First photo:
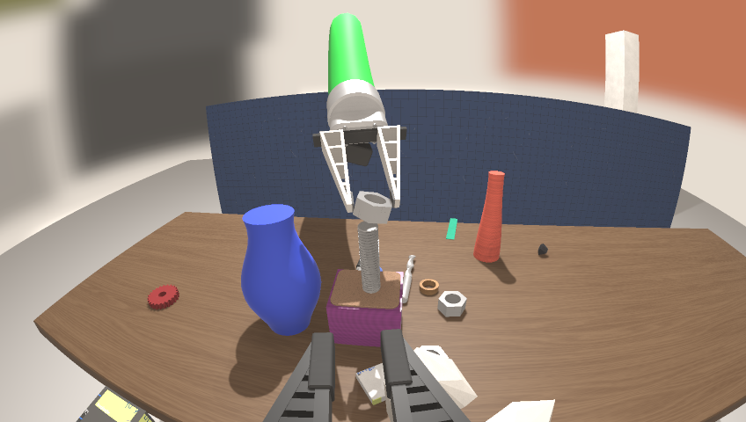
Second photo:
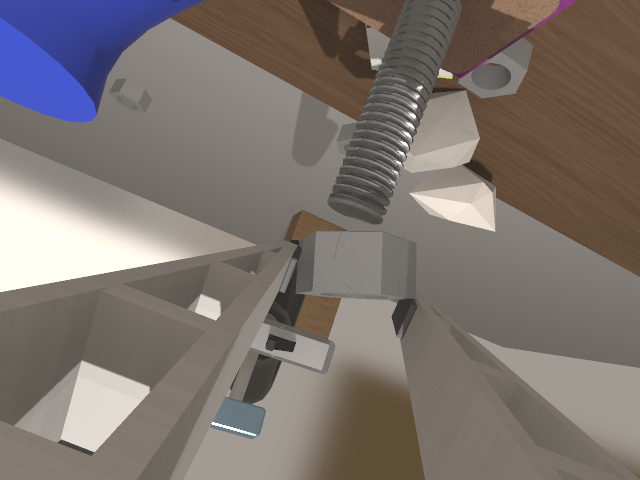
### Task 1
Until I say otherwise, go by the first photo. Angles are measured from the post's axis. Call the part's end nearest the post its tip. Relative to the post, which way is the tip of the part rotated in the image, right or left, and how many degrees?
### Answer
Left, 17 degrees
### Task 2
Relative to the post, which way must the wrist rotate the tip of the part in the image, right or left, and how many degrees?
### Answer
Right, 17 degrees
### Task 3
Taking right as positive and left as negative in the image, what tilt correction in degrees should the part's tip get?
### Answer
17°
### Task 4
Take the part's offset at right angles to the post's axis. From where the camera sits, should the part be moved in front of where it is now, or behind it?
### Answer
in front
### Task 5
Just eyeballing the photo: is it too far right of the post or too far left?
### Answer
It's too far right.
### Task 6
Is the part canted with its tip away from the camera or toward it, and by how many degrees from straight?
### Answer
Tip toward the camera, 6°
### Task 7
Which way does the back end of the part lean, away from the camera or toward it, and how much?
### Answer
Away from the camera, 6 degrees.
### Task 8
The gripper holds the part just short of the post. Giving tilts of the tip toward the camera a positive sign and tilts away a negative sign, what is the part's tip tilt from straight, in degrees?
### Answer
+6°
